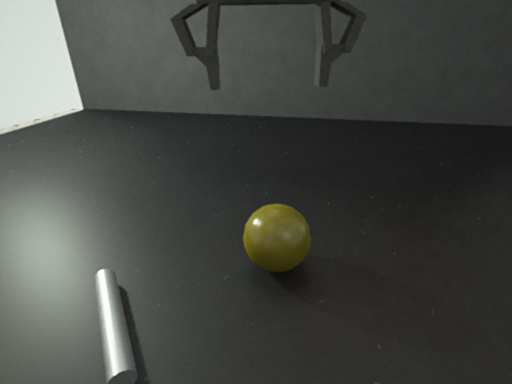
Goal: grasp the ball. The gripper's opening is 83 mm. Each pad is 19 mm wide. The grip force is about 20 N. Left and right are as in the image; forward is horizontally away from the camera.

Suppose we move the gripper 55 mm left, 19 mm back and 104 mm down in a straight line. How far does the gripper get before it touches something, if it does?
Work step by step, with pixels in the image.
Path of the gripper's tip: [268, 86] to [211, 204]
Height above the table: 184 mm to 80 mm
Nothing is in the way.
Answer: All the way
